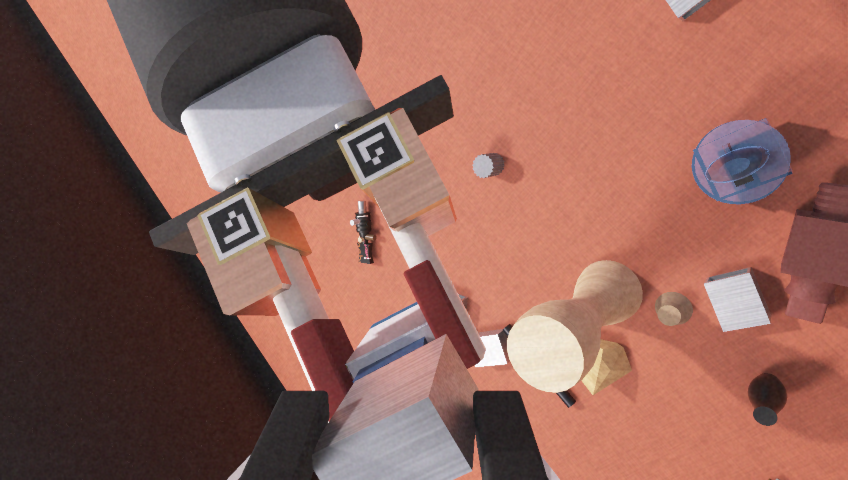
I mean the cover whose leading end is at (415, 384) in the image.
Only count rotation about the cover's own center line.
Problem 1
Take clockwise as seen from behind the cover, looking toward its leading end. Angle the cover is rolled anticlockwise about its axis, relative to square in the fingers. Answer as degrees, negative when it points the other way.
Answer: 30
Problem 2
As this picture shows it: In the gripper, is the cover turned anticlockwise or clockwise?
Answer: Anticlockwise
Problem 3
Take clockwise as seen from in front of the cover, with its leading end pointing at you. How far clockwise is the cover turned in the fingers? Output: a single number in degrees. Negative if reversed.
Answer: 30
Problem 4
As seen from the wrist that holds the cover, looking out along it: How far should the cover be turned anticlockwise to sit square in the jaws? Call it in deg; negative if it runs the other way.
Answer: -30
